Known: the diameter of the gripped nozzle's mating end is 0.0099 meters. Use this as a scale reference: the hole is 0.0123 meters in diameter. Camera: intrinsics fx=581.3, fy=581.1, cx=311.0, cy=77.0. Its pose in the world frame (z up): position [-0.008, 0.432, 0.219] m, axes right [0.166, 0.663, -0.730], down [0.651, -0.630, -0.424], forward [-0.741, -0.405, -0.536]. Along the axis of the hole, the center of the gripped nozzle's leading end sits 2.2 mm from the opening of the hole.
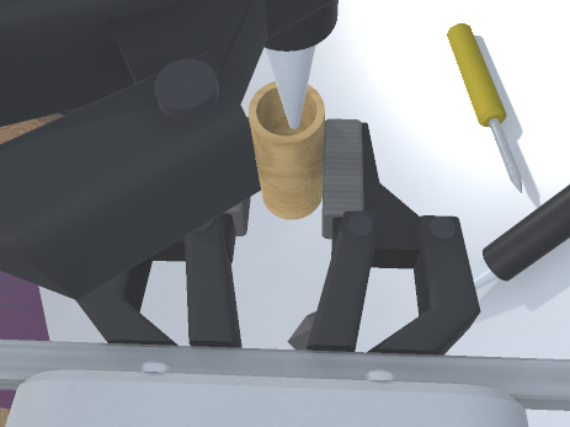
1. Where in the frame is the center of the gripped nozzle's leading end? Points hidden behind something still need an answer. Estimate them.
(294, 124)

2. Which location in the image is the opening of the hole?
(286, 109)

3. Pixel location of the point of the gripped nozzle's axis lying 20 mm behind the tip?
(290, 58)

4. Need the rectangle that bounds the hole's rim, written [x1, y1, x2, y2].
[256, 85, 316, 135]

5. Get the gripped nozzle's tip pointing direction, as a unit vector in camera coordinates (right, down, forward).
[0.01, 0.62, 0.79]

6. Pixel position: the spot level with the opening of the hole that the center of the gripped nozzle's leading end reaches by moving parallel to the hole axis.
(294, 130)

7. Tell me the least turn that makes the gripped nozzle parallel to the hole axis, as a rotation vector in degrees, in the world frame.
[0, 1, -1]

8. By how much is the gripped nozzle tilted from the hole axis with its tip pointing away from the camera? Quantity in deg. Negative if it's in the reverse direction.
-1

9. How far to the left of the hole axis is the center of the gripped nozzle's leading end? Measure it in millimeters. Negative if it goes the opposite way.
-1.3

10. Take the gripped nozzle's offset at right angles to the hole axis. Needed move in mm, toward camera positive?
-5.1 mm

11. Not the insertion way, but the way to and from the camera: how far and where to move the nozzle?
5.1 mm farther from the camera
